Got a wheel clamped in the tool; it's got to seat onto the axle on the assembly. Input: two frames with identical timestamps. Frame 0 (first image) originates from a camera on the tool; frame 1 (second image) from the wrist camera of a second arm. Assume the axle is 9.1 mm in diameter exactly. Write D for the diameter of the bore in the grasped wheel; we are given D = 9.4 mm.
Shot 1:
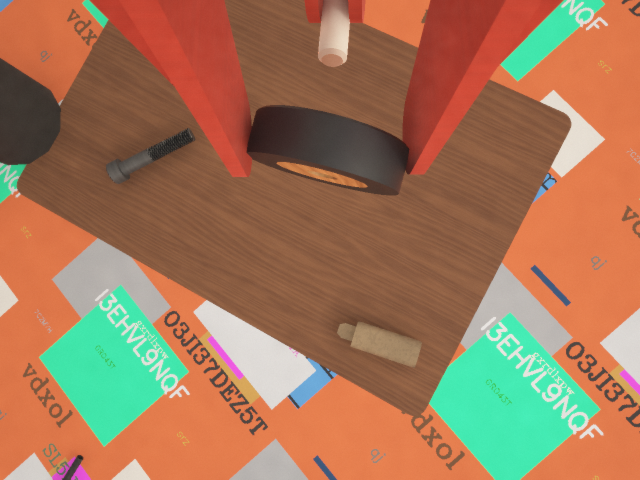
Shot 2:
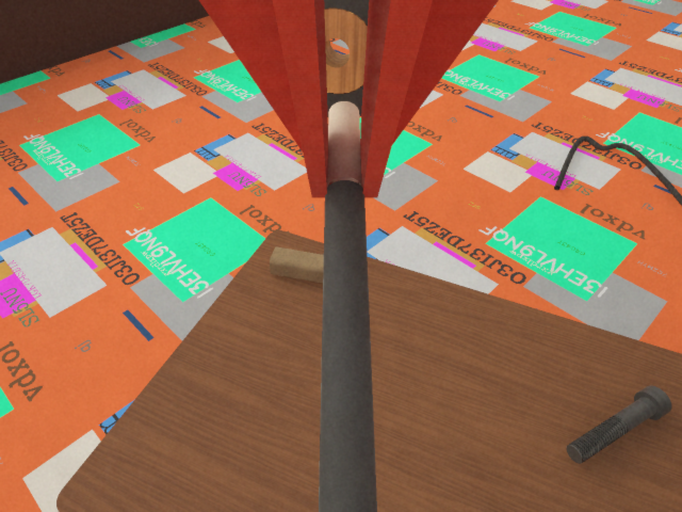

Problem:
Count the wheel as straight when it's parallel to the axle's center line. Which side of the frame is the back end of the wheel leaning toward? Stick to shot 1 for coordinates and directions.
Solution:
Left
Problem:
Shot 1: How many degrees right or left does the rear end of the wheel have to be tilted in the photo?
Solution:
10° right.
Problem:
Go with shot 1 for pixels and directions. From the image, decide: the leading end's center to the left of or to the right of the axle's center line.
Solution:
right
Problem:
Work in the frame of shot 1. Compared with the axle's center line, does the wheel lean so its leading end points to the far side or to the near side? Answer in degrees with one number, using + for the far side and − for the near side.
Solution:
-16
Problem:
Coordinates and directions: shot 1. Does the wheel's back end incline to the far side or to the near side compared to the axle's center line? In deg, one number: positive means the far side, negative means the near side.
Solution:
+16
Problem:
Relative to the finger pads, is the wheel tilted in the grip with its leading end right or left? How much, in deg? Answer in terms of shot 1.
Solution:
15 deg right
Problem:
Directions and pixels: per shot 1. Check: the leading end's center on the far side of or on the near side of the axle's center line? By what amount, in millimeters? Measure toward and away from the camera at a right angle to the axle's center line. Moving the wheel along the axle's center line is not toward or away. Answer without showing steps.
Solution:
3 mm to the near side
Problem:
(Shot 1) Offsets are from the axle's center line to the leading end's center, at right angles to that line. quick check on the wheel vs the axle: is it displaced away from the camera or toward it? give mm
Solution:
toward the camera, 3 mm
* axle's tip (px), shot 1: (332, 60)
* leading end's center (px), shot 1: (333, 131)
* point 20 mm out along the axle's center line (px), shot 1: (326, 118)
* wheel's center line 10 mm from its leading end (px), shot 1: (324, 164)
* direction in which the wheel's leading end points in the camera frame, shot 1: [0.25, -0.97, -0.02]
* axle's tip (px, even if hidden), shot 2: (343, 111)
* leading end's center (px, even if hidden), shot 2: (335, 53)
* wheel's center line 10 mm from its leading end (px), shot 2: (341, 43)
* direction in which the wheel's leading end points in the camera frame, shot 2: [-0.20, 0.61, -0.77]
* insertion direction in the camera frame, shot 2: [0.00, 0.80, -0.60]
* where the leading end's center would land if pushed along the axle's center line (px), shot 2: (335, 103)
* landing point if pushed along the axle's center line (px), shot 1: (339, 55)
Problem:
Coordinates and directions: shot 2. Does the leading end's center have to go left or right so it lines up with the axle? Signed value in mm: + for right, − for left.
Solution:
+3
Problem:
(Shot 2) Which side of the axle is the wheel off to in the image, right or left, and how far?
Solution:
Left, 3 mm
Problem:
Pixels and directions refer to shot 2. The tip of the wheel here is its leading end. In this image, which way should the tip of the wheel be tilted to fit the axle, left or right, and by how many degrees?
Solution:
Right, 11 degrees
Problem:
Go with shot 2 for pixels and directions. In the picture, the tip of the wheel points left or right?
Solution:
left
